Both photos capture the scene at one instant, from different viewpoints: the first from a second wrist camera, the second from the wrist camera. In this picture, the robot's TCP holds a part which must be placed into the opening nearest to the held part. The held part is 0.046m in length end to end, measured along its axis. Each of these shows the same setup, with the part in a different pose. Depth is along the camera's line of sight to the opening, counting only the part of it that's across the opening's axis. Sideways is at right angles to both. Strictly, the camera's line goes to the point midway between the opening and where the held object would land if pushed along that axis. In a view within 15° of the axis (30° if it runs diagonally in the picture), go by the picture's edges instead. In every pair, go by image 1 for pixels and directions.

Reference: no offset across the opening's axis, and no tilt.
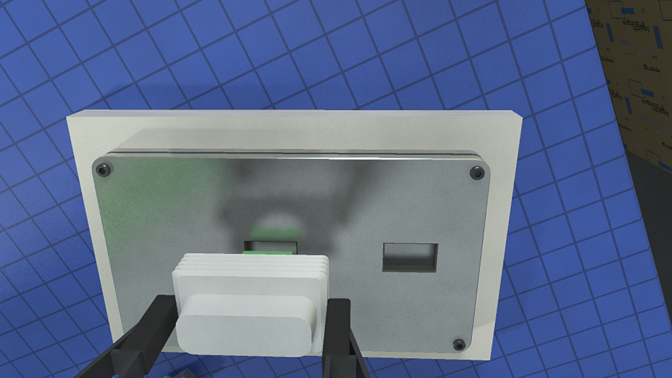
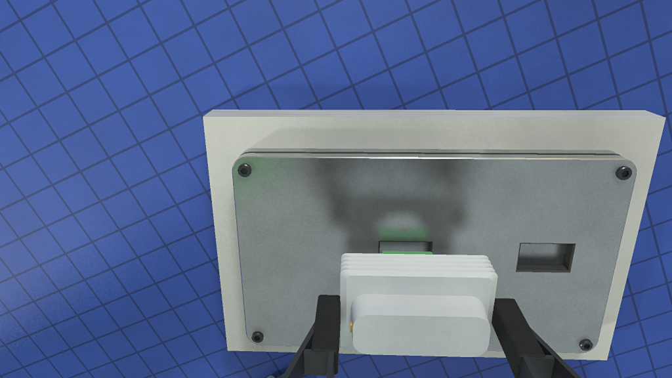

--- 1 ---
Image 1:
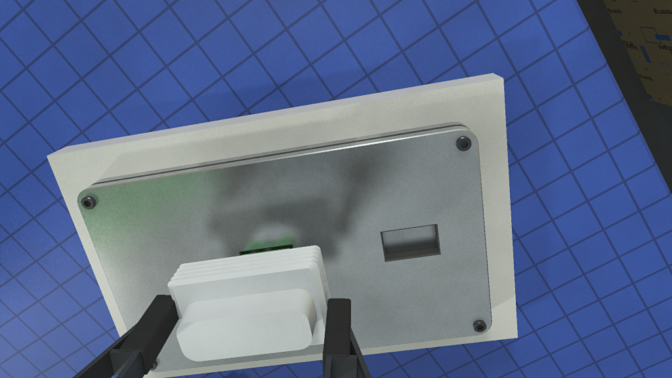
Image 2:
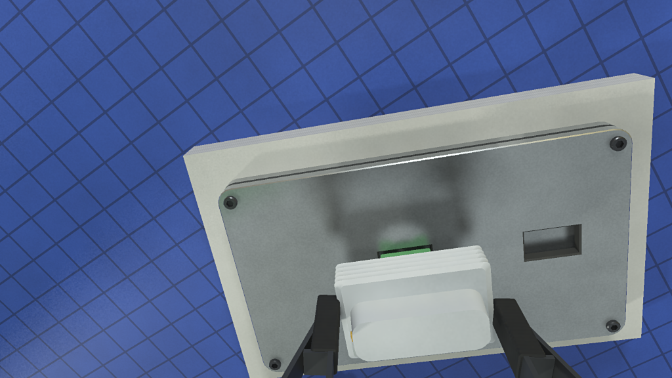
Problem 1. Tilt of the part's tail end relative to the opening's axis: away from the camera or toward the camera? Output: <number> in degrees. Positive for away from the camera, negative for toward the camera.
0

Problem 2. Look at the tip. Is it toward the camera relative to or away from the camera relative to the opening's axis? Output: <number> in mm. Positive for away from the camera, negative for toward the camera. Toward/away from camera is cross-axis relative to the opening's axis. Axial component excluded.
0

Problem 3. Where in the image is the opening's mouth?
[269, 262]

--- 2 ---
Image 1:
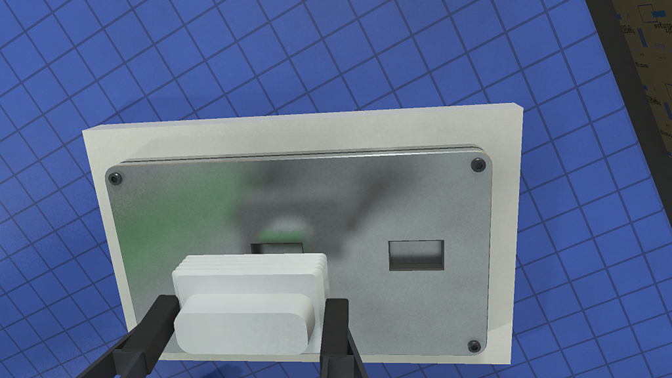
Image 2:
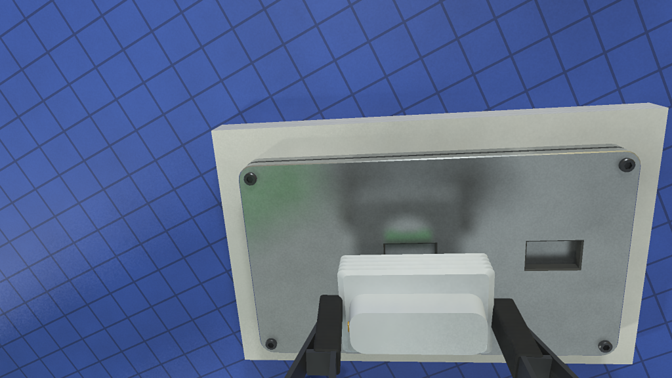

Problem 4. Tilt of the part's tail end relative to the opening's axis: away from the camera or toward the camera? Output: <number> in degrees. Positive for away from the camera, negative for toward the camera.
0

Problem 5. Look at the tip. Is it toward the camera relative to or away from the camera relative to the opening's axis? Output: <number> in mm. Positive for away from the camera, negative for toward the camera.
0

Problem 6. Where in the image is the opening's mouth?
[278, 257]

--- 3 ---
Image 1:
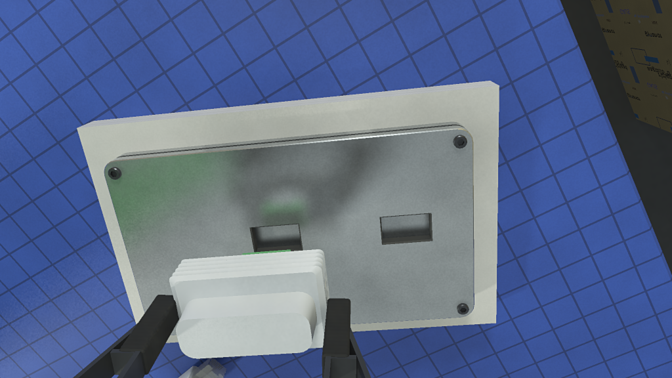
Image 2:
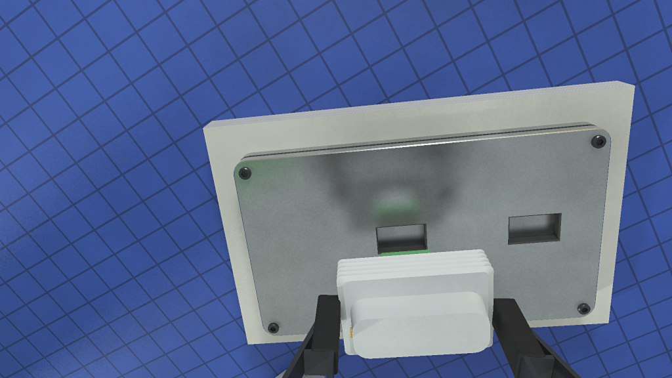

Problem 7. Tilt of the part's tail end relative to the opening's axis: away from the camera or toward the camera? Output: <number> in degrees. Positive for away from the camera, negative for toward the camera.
0

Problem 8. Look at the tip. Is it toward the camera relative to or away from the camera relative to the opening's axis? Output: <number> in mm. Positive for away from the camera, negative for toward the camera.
0

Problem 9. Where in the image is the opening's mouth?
[276, 239]

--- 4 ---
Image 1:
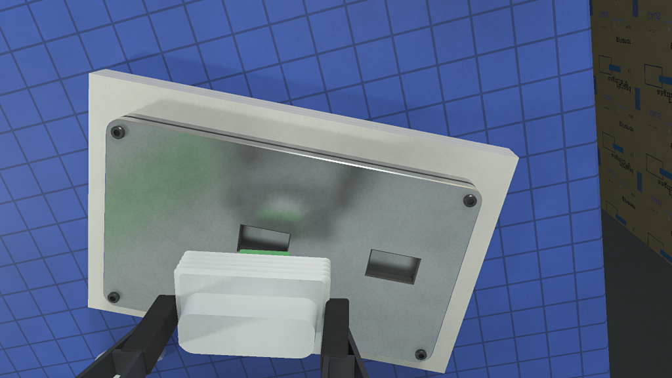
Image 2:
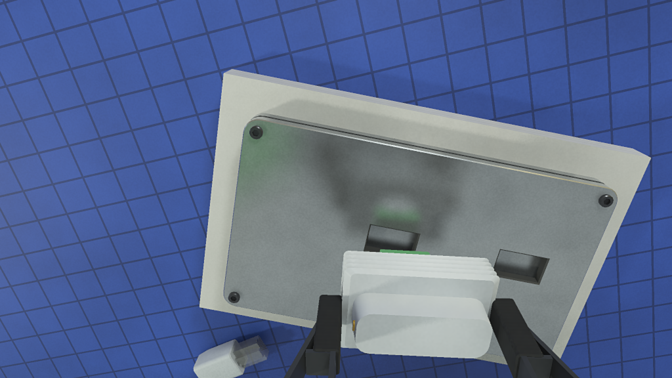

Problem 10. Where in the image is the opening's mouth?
[263, 242]

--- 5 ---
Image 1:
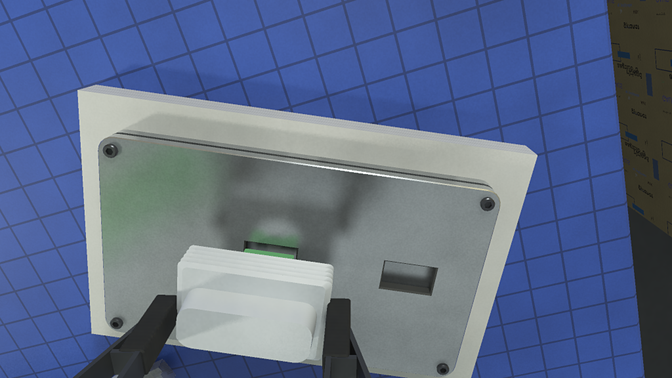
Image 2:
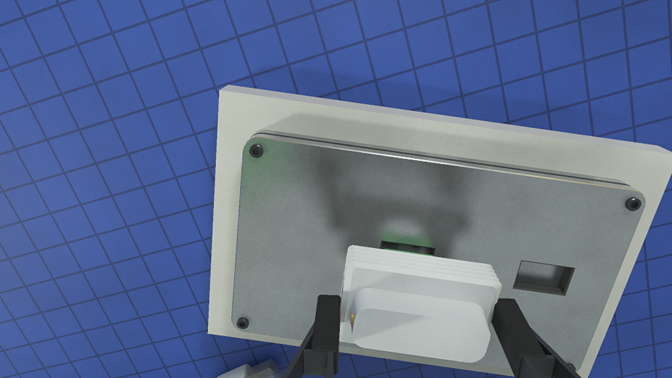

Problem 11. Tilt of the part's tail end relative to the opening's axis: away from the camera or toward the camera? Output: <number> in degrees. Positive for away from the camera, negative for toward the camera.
0

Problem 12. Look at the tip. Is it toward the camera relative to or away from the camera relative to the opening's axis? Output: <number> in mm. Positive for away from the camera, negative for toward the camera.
0

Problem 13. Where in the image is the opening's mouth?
[269, 258]
